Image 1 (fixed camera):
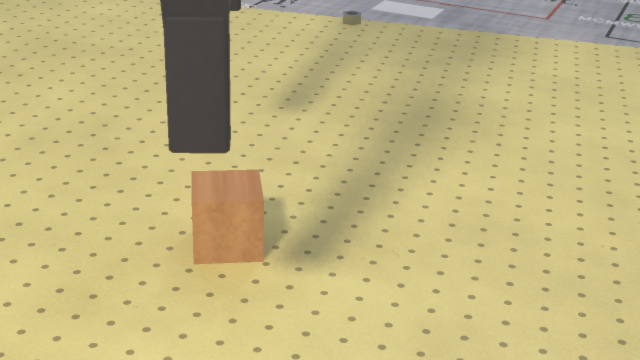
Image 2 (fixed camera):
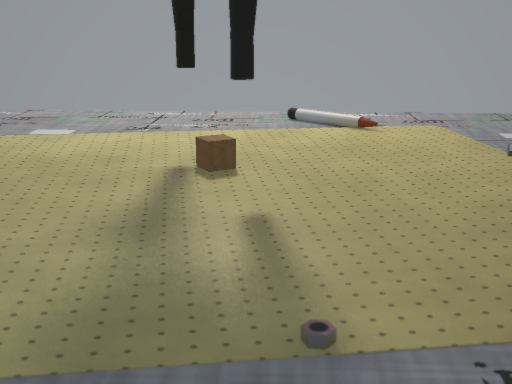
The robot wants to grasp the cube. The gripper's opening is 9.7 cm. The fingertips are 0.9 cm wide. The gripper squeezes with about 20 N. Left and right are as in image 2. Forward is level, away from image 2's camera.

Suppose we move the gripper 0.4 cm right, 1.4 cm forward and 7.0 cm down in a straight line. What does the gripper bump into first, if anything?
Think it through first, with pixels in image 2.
Path of the gripper's tip: [211, 72] to [219, 169]
Height above the table: 6.2 cm to -0.8 cm
After 6.4 cm, a finger hits the table at [199, 145].
Answer: The table
